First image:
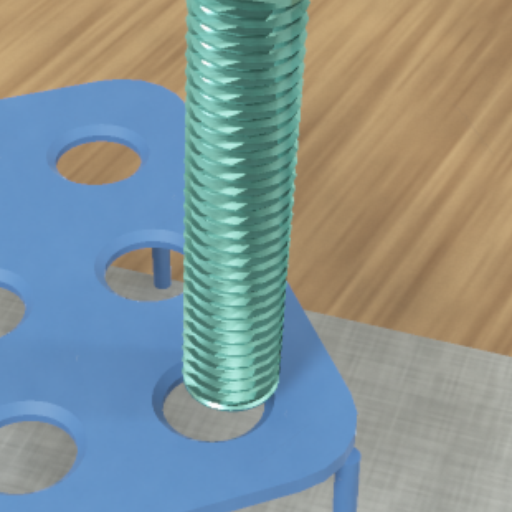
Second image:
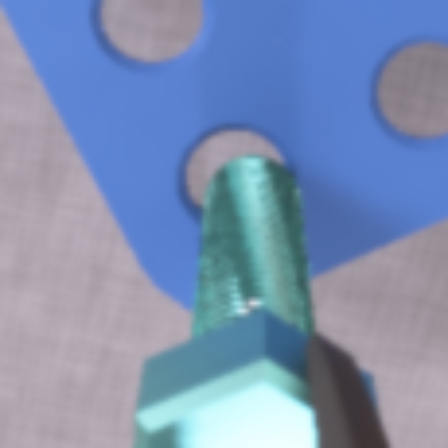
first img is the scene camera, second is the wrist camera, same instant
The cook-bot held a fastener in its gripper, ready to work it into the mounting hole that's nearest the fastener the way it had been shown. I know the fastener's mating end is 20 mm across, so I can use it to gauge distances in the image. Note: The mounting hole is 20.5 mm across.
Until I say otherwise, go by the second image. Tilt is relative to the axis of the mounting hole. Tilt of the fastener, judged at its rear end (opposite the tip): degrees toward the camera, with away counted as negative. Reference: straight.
-2°
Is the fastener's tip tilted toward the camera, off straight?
Yes.
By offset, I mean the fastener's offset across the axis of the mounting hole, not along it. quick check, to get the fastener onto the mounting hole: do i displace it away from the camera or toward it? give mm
toward the camera, 3.3 mm
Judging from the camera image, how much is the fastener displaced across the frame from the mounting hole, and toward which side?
3.3 mm toward the right
